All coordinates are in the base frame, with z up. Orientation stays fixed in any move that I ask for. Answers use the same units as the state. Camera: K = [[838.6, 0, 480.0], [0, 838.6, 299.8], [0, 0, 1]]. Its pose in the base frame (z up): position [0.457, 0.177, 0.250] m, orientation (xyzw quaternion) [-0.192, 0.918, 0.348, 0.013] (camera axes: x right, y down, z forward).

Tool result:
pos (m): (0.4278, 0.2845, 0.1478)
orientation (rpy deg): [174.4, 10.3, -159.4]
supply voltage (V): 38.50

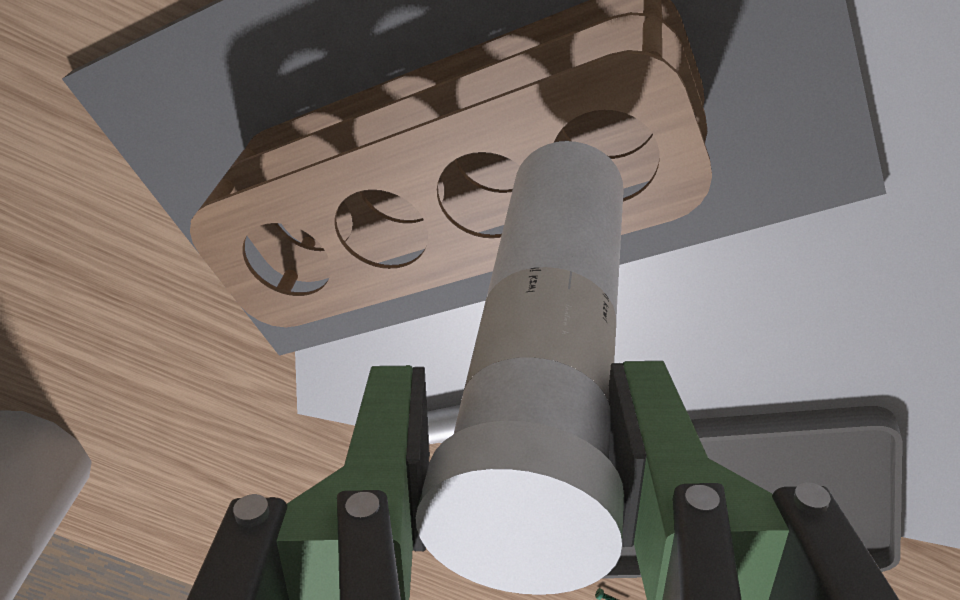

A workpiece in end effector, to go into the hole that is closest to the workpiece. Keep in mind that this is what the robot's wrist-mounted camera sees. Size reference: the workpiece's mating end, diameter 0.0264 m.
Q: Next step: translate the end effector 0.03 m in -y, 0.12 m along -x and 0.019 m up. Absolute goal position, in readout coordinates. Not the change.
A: (0.3078, 0.2545, 0.1668)
